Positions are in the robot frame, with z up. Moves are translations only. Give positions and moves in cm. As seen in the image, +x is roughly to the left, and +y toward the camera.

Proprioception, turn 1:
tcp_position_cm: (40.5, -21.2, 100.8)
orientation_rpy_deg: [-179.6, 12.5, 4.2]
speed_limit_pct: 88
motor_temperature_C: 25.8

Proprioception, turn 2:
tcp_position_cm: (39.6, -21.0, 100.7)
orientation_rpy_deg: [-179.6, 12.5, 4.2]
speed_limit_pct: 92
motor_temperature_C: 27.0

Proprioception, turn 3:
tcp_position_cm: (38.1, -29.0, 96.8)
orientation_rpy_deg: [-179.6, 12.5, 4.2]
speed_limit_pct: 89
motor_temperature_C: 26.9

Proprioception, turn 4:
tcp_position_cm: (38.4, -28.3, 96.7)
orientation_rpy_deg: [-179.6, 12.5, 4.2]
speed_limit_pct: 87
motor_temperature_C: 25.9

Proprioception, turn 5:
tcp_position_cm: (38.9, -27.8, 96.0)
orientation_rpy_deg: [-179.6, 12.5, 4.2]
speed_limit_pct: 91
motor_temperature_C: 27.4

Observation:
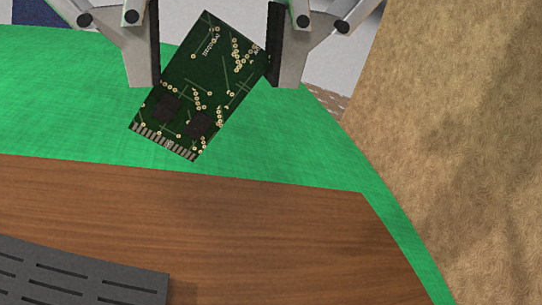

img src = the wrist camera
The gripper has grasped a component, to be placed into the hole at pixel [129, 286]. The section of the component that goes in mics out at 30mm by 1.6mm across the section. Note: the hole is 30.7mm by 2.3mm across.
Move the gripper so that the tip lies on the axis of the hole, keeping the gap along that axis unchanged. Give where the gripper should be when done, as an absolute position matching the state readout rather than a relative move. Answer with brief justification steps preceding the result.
Now at (38.9, -27.8, 96.0)
Move by (0.2, 1.1, 0.0)
x: 38.9 + 0.2 = 39.1
y: -27.8 + 1.1 = -26.7
z: 96.0 + 0.0 = 96.0
=> (39.1, -26.7, 96.0)
